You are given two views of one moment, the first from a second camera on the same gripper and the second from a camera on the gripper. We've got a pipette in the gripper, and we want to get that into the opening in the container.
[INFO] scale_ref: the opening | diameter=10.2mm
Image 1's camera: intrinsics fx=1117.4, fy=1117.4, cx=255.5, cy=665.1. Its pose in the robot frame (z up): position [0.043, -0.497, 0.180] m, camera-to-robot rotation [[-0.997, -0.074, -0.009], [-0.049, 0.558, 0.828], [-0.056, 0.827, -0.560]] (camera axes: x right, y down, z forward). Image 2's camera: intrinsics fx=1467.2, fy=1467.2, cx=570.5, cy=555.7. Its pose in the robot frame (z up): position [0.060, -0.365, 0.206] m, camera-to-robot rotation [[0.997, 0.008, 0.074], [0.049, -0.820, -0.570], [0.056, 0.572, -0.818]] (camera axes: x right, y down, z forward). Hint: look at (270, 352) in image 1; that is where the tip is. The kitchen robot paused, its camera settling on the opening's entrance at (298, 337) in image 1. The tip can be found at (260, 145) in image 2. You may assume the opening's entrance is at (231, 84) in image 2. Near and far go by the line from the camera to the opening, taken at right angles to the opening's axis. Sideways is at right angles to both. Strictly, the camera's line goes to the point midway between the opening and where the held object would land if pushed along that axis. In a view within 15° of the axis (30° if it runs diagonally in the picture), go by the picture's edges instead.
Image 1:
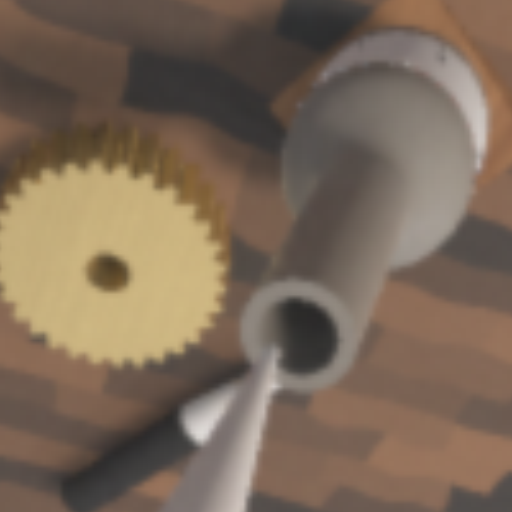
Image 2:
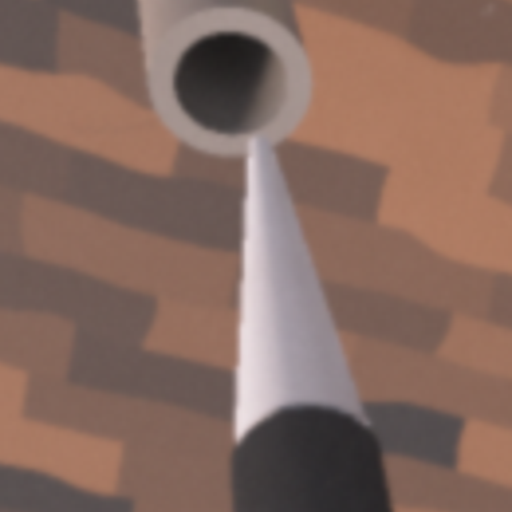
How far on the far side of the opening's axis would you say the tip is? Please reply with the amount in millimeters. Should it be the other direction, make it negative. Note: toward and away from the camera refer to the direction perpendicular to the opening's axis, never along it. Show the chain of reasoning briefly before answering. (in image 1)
Image 1: tip at (270, 352), opening at (298, 337)
Image 2: tip at (260, 145), opening at (231, 84)
Let g be the gap along the axis, d the offset away from image 1's camera, and s the offset to the right in image 1
s ≈ -2.1 mm
In image 1 it looks 2.9 mm out along the axis: 0.5 g + 0.87 d + 0.01 s = 2.9
In image 2 it looks 5.3 mm out along the axis: 0.48 g - 0.81 d - 0.34 s = 5.3
Solving: g = 7.7 mm, d = -1.1 mm
Answer: -1.1
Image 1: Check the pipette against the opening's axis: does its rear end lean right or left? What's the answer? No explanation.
Right
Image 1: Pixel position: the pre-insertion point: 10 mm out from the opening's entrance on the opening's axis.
(279, 377)
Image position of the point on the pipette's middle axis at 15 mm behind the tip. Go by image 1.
(241, 423)
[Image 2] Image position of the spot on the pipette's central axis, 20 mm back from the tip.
(279, 272)
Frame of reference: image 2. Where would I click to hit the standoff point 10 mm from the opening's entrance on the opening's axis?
(242, 142)
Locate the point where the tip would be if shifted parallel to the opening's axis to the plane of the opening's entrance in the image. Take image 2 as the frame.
(251, 100)
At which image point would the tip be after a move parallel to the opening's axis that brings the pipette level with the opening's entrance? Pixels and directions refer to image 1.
(286, 321)
